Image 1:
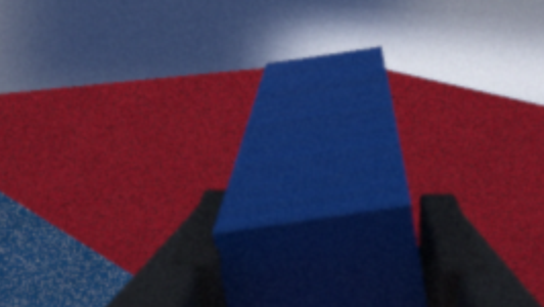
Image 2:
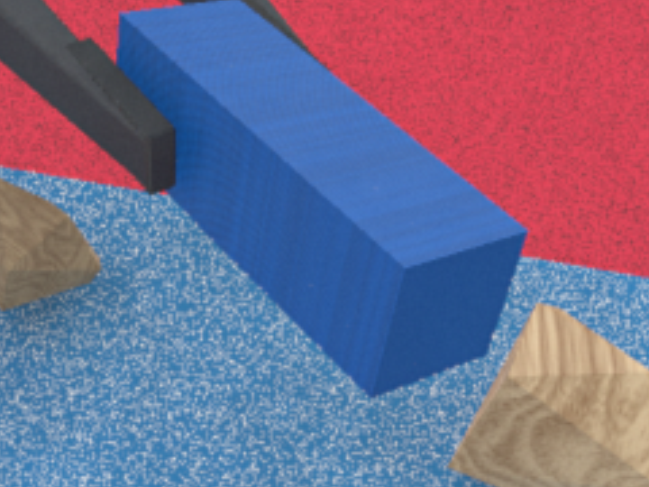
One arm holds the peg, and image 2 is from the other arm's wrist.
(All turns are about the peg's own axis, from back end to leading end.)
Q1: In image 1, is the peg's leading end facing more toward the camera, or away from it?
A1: away

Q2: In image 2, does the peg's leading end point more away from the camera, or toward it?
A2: toward

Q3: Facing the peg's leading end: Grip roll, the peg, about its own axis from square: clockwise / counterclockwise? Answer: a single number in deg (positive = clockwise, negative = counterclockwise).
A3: 10

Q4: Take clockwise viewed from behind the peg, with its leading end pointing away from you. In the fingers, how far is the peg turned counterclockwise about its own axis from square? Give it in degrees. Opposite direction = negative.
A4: 10

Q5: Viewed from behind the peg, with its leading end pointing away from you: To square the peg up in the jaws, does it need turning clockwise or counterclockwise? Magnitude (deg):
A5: clockwise, 10°
